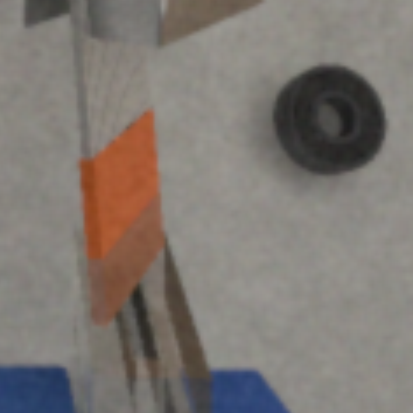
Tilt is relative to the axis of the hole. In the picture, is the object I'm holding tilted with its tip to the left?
No
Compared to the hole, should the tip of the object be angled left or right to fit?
Left.
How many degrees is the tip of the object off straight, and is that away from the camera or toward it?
5°, toward the camera
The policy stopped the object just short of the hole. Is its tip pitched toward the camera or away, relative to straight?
Its tip is pitched toward the camera.
